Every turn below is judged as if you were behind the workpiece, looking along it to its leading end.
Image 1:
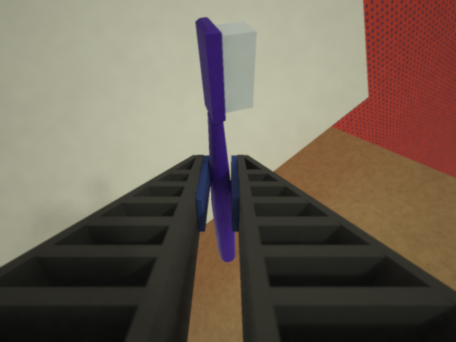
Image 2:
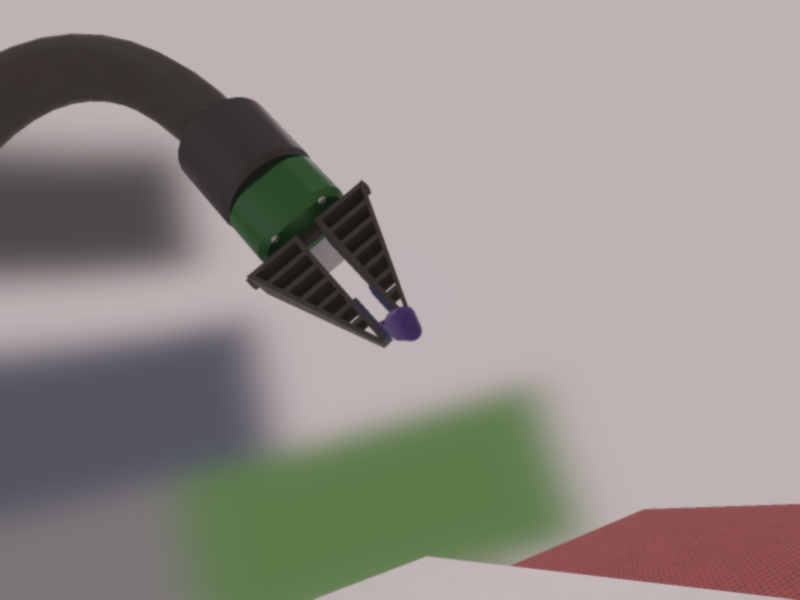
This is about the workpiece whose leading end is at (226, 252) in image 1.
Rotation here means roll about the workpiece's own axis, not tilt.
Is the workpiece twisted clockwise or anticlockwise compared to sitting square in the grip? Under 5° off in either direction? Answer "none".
anticlockwise
